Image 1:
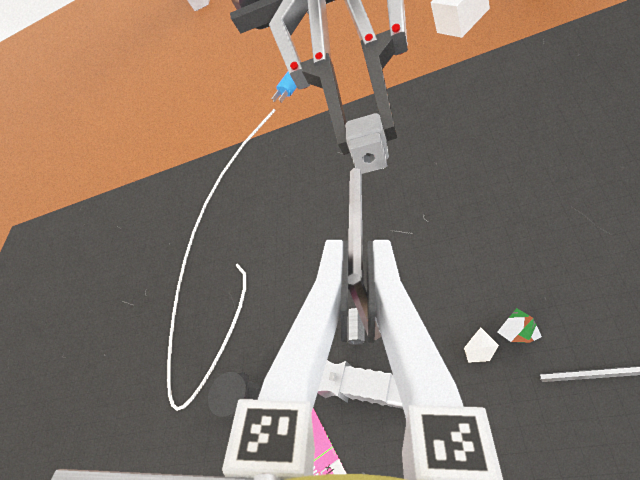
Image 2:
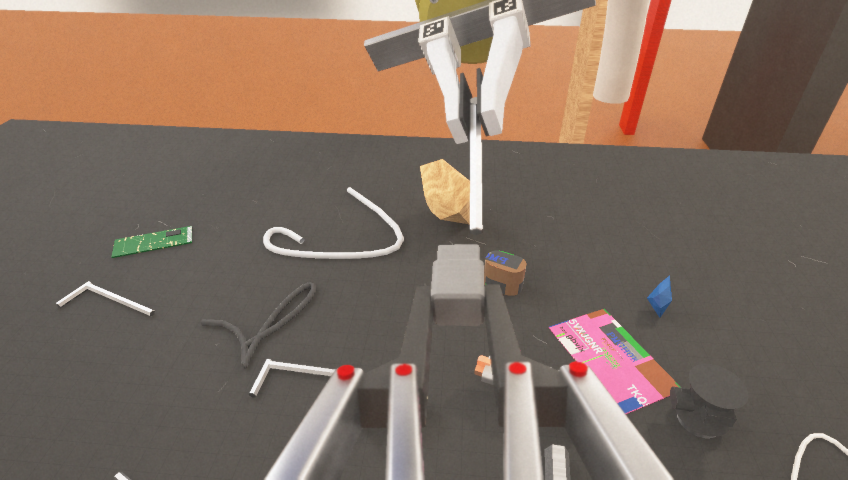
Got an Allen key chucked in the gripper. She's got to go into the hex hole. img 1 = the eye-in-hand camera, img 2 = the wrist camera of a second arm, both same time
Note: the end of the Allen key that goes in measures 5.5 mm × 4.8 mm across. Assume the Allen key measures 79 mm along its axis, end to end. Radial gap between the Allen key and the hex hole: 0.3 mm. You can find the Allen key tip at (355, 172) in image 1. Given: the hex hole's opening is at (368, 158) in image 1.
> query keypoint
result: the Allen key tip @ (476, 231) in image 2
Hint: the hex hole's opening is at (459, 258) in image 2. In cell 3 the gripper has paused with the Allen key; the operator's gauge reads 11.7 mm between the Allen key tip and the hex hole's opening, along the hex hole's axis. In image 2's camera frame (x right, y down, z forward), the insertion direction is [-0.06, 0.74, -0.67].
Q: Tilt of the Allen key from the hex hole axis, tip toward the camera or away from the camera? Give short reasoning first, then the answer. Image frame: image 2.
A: Tip at (476, 231)
50 mm back along its center line: (475, 142)
If it were straight, that would be at (475, 152)
The difference has a component of 10.3 px toward the camera
At about 1.76 px/mm, that's 10.3 / 1.76 = 5.9 mm
Its rear end leans asin(5.9 / 50) = 7° that way, so its tip points away from the camera
=> away
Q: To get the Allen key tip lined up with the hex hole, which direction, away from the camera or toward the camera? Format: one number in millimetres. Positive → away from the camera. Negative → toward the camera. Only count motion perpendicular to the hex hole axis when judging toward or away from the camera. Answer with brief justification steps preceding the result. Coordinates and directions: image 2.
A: Image 2: tip at (476, 231), hex hole at (459, 258)
Image 1: tip at (355, 172), hex hole at (368, 158)
Let g be the gap along the axis, d the offset away from image 2's camera, and s the offset to the right in image 2
s ≈ 6.6 mm
In image 2 it looks 10.6 mm out along the axis: 0.77 g - 0.64 d + 0.01 s = 10.6
In image 1 it looks 5.7 mm out along the axis: 0.56 g + 0.81 d + 0.15 s = 5.7
Solving: g = 11.8 mm, d = -2.3 mm
=> +2.3
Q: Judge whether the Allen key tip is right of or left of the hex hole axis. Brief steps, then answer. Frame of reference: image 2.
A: Tip at (476, 231), hex hole at (459, 258)
Gap along the axis ≈ 11.7 mm
Pushed straight in, it lands at (476, 254)
Its miss has a component of 17.2 px right
Scale that way ≈ 2.62 px/mm
Offset = 17.2 / 2.62 = 6.6 mm
=> right
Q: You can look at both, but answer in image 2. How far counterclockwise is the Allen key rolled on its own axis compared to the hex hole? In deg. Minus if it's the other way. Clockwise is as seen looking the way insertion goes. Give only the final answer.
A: 0
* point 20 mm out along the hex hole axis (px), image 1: (371, 183)
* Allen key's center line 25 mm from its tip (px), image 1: (355, 201)
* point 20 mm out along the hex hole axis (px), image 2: (459, 220)
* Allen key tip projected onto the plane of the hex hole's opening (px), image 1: (354, 158)
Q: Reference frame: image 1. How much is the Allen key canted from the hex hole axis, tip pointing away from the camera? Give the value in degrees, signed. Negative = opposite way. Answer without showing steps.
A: +7
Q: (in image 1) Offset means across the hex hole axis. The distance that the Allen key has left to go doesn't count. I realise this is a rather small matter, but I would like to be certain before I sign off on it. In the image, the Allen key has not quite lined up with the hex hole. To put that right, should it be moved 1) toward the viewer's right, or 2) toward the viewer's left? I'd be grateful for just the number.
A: 1
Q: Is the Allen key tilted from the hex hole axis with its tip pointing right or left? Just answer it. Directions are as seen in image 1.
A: right
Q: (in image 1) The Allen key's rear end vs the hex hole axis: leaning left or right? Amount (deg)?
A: left, 2 degrees
